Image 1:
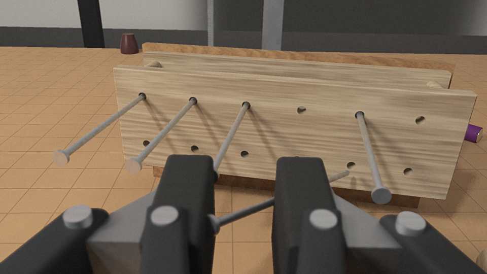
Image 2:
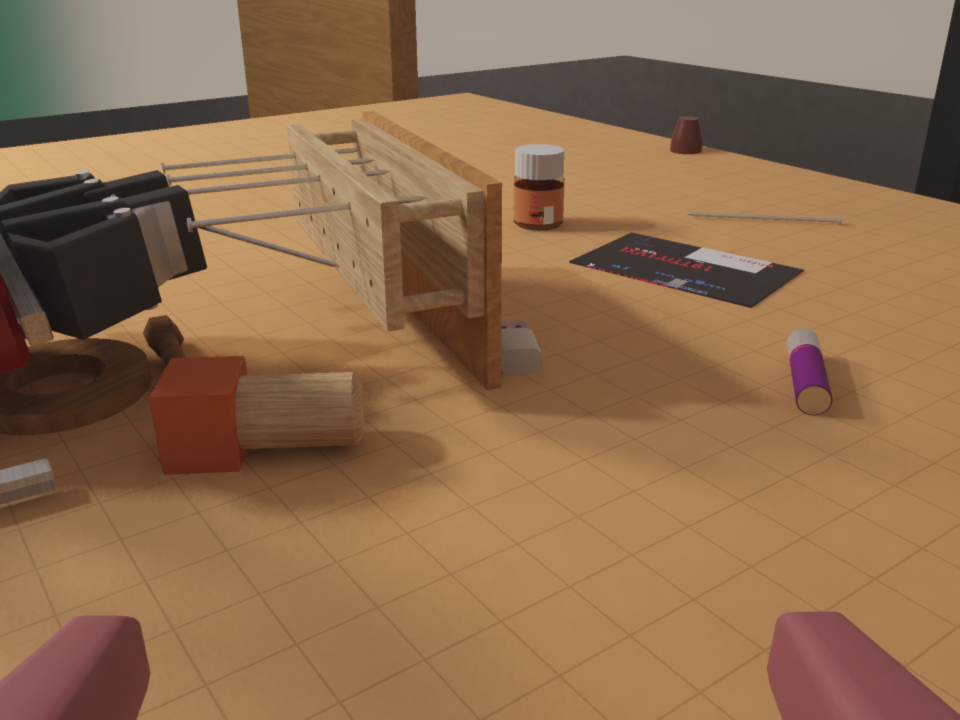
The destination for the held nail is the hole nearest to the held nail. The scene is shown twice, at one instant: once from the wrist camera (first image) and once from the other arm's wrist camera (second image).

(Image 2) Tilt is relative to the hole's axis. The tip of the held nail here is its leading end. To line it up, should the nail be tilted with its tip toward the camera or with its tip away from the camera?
Tilt it 21° with its tip away from the camera.
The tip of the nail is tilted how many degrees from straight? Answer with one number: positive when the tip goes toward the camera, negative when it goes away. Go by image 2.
+21°
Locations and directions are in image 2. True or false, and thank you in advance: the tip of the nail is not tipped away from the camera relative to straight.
True
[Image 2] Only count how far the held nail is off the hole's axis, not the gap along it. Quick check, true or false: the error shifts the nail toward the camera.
False
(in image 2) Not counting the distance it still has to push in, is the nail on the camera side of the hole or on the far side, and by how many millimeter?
On the far side, 1 mm.
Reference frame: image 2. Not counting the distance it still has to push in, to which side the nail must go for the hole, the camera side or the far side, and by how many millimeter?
To the camera side, 1 mm.
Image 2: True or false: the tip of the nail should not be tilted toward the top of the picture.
False
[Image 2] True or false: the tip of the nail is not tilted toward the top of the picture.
True
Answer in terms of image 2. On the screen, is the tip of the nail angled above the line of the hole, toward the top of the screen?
No
